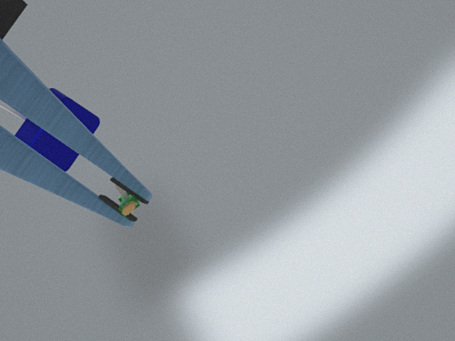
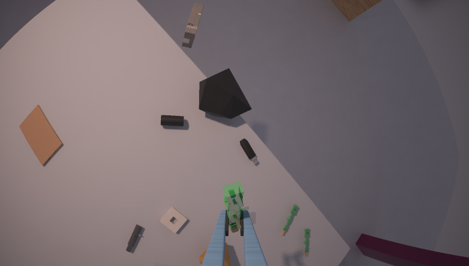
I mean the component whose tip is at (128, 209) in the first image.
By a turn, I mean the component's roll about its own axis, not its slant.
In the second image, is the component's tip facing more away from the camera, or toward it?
away
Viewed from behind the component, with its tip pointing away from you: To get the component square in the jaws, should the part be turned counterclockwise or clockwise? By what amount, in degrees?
clockwise, 19.7 degrees
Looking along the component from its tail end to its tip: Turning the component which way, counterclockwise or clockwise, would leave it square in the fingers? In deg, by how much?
clockwise, 19.7 degrees
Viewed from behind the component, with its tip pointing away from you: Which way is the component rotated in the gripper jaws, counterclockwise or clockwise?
counterclockwise
